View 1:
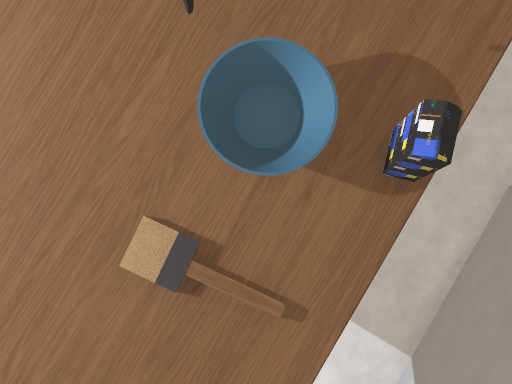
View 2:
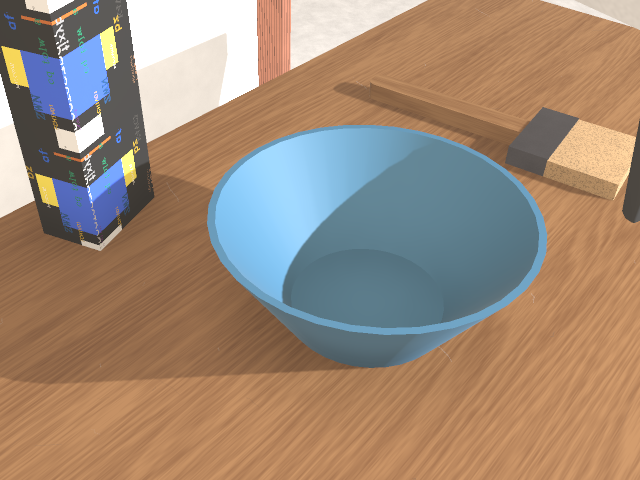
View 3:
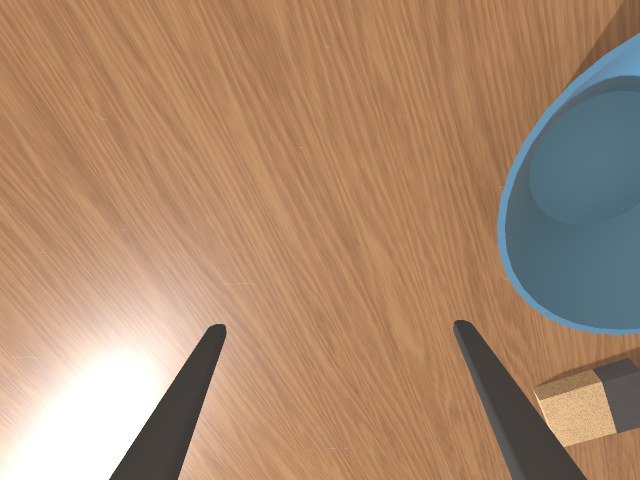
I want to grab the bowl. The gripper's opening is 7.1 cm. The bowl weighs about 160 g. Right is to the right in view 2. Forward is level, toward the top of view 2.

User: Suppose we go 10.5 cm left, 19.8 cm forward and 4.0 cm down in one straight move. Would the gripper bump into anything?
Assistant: No.
